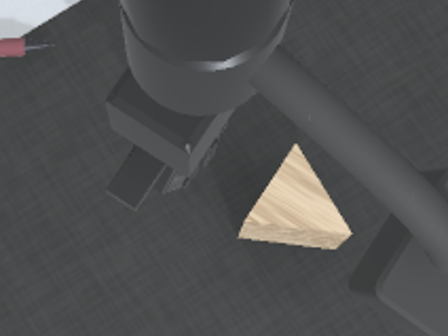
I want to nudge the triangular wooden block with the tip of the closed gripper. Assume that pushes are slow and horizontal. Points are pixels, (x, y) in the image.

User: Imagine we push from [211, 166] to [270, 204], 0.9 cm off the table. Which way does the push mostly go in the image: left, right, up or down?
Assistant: right

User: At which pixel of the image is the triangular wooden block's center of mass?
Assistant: [291, 208]

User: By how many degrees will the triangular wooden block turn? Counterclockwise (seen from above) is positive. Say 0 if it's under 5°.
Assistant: 0
